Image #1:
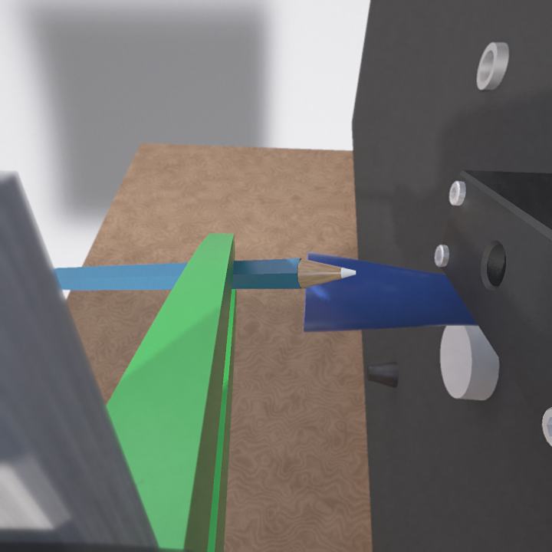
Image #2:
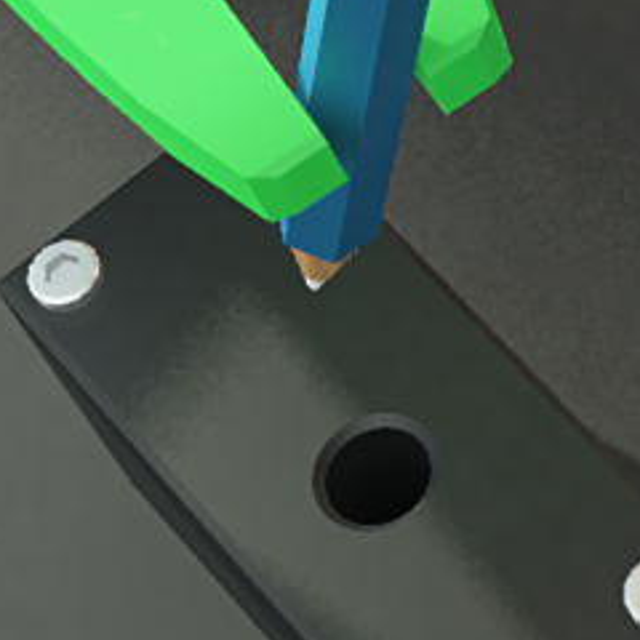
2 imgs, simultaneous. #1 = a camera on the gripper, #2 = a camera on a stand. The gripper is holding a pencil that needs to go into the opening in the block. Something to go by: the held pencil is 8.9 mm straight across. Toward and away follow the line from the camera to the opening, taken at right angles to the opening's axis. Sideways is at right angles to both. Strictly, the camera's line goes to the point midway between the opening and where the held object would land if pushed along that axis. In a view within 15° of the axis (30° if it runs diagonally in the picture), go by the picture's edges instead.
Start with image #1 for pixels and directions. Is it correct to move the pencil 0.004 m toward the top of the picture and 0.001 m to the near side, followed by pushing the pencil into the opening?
Not yet. Swing the pencil's rear end 5 deg toward the top of the picture and 19 deg to the near side, pivoting on its leading end. Then make that move, and guide it straight in.
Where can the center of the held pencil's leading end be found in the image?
[355, 272]
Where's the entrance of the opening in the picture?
[492, 265]
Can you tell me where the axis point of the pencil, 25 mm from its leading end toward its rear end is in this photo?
[262, 274]
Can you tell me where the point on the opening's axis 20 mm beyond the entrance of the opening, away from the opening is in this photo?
[405, 260]
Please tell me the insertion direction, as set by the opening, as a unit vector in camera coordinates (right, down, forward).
[1.00, 0.06, -0.07]
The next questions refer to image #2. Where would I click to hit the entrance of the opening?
[375, 471]
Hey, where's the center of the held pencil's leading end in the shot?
[314, 284]
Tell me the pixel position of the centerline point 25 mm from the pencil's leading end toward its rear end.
[339, 154]
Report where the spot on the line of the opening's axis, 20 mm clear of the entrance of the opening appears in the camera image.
[320, 375]
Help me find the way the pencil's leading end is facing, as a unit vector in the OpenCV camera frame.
[-0.26, 0.52, 0.82]
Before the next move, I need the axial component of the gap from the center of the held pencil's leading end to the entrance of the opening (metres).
0.031
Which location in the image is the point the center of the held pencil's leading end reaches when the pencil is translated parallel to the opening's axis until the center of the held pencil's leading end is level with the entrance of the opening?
[401, 441]
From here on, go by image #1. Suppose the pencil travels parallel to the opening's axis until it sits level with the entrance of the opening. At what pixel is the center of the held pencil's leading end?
[489, 280]
